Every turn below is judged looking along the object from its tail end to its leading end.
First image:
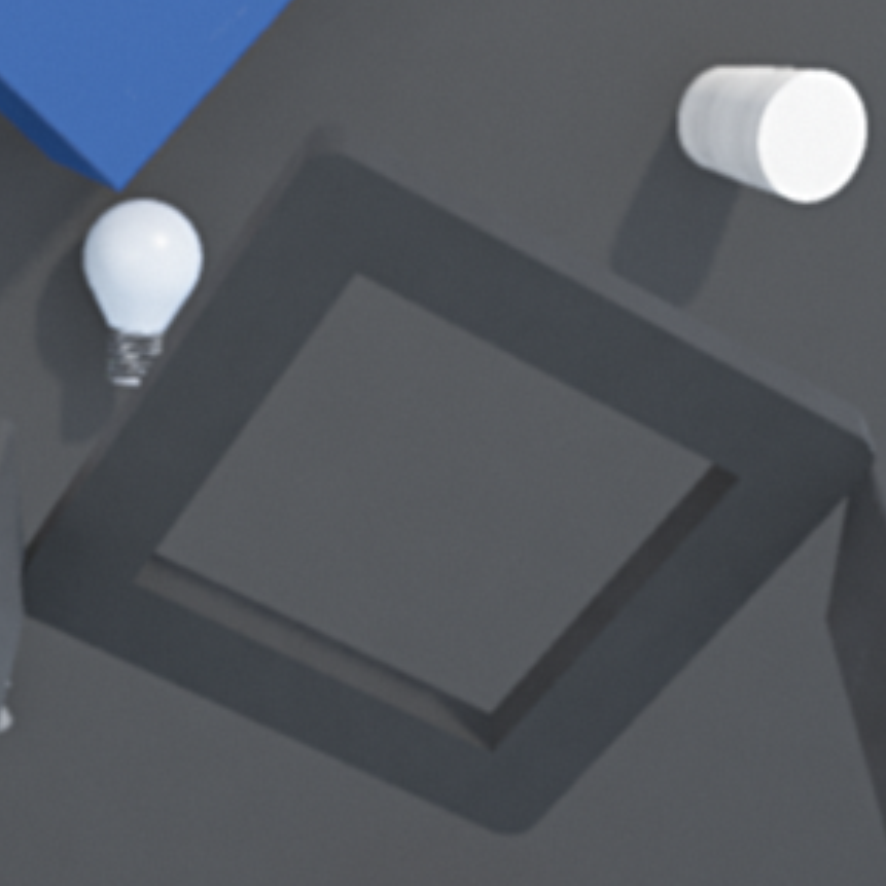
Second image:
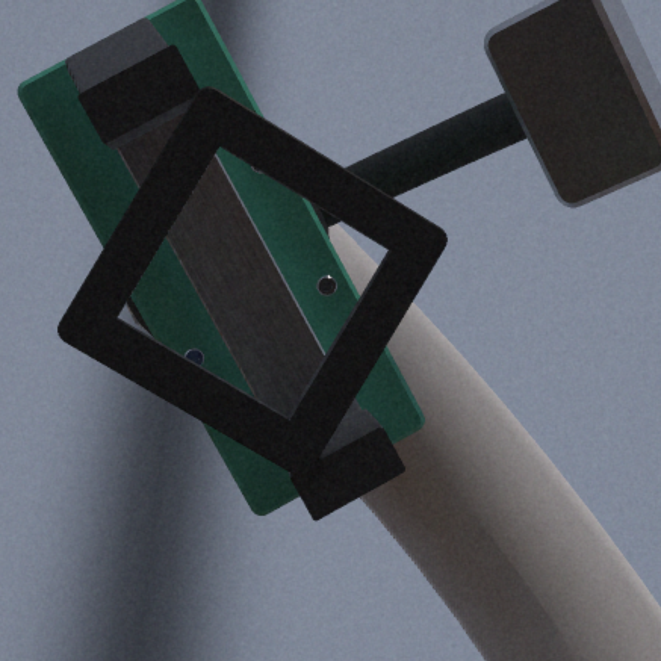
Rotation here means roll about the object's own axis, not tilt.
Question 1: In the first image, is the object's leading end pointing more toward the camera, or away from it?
Away
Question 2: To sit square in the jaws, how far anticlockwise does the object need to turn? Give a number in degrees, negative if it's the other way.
30
